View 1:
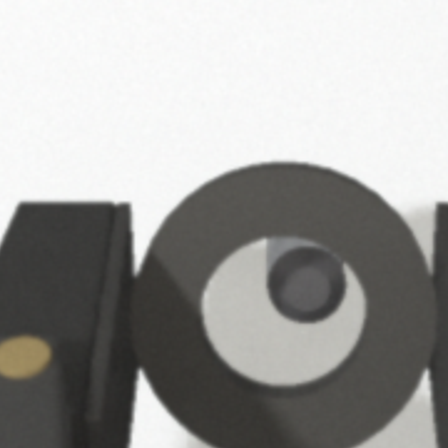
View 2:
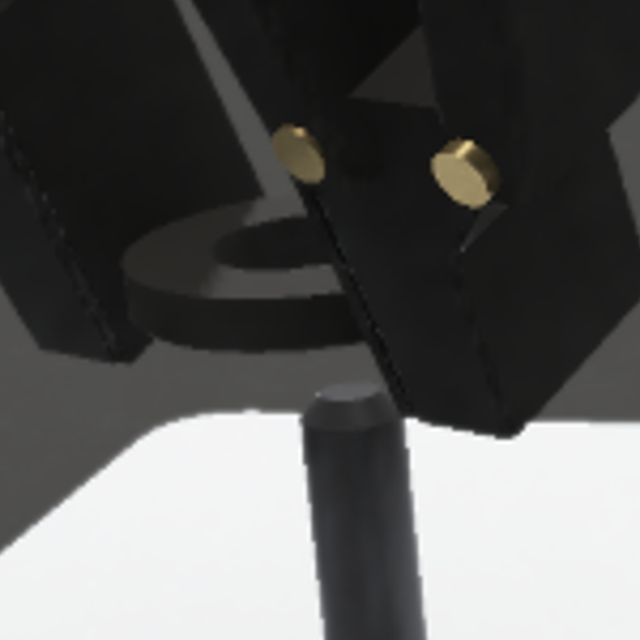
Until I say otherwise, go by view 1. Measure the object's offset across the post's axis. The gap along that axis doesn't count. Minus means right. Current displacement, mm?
2 mm
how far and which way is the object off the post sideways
2 mm left
